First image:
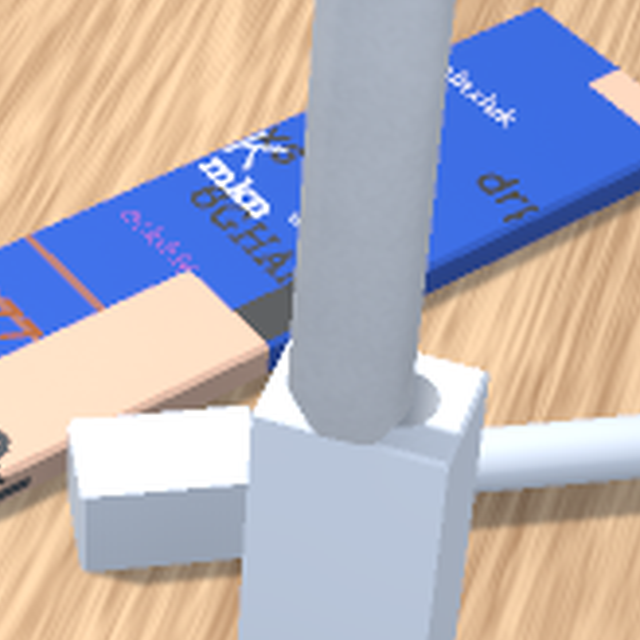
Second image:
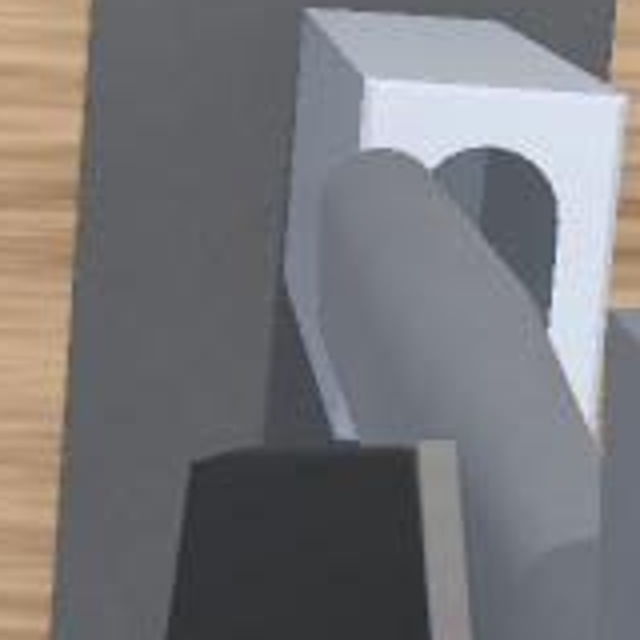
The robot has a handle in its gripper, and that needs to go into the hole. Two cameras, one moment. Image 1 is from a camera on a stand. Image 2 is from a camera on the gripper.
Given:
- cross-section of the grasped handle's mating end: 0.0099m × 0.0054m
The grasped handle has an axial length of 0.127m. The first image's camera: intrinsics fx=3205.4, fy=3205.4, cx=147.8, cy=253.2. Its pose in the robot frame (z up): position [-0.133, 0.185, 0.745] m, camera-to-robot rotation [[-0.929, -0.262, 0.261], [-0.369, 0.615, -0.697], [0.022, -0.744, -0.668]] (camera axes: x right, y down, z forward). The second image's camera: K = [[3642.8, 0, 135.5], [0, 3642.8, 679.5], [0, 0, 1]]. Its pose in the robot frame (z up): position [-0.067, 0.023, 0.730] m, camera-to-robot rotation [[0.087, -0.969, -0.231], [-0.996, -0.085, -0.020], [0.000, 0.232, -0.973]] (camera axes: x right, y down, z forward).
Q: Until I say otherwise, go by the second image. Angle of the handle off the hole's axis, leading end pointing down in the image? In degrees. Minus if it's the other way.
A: 0

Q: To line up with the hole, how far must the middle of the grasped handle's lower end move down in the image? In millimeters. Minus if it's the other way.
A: 0.9
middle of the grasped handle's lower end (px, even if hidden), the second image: (373, 250)
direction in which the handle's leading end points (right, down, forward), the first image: [-0.02, 0.74, 0.67]
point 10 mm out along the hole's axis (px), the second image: (502, 299)
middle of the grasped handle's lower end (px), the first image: (346, 427)
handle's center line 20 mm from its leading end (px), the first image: (363, 237)
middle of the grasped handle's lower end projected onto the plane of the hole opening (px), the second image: (373, 250)

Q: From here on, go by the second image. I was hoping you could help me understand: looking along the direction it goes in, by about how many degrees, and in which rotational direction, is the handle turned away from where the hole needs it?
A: 4° counterclockwise

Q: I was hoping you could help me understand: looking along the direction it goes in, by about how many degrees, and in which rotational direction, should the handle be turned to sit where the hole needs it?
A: 4° clockwise
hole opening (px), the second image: (480, 270)
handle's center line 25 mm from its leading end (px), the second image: (414, 327)
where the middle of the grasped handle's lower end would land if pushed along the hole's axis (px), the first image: (346, 428)
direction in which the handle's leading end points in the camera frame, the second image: [0.00, -0.23, 0.97]
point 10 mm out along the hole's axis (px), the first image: (381, 298)
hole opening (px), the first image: (372, 390)

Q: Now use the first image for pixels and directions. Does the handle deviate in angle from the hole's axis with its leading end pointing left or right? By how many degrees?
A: 0°

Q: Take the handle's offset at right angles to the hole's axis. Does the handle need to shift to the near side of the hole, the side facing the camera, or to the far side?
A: far
